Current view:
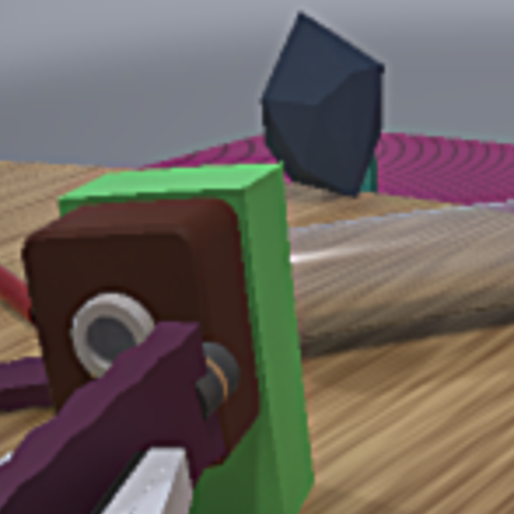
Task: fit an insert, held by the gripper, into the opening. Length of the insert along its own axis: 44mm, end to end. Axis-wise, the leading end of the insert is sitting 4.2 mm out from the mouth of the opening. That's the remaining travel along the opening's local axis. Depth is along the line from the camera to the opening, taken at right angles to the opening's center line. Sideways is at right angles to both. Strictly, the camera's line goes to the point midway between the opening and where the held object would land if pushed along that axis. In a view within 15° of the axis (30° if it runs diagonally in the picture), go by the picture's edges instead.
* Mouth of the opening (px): (110, 343)
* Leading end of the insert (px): (215, 367)
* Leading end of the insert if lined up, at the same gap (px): (96, 356)
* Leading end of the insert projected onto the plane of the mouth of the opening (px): (227, 354)

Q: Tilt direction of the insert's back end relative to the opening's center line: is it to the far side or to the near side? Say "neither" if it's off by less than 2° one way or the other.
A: Far side

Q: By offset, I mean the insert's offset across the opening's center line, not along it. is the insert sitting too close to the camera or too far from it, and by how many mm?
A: too close to the camera, 13.4 mm
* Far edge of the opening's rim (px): (94, 360)
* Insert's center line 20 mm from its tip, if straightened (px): (150, 440)
